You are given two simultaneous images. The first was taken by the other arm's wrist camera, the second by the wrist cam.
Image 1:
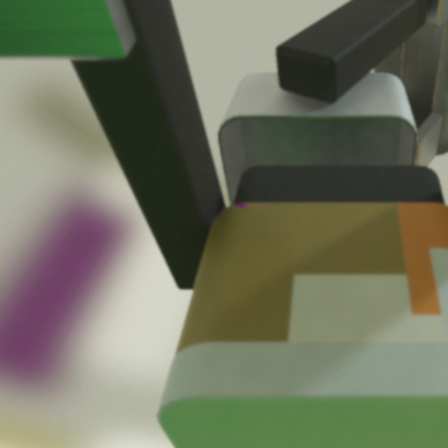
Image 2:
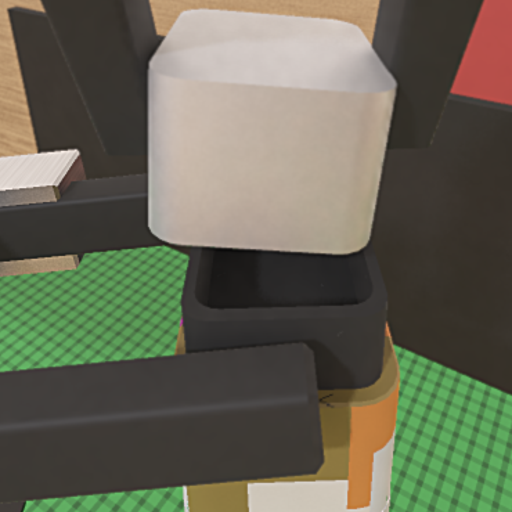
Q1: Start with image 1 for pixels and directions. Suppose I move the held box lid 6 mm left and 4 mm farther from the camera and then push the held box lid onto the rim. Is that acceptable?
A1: Not yet. That move goes the wrong way. Swing the held box lid's rear end 6° closer to the camera, pivoting on its leading end. Move the held box lid 6 mm right and 4 mm farther from the camera. Then push it straight on.
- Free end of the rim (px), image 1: (339,224)
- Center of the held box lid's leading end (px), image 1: (319,185)
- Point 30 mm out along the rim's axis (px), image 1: (339,165)
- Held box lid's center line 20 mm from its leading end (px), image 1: (320,154)
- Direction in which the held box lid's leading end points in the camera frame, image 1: [0.00, 0.64, -0.77]
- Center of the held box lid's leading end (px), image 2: (260,178)
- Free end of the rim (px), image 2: (281,237)
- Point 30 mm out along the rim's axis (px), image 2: (279,122)
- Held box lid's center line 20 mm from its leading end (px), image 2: (267,101)
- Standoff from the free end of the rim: 13 mm
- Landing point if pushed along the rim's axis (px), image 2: (261,222)
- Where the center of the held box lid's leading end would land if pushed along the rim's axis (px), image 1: (317,212)

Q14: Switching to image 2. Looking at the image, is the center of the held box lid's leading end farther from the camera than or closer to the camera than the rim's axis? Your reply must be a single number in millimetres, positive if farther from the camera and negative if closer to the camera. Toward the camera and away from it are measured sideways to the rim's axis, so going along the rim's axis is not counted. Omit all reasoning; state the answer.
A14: 6

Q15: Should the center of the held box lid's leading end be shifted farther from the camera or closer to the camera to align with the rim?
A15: Closer

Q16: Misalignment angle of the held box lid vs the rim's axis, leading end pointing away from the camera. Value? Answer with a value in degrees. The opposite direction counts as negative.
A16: 0
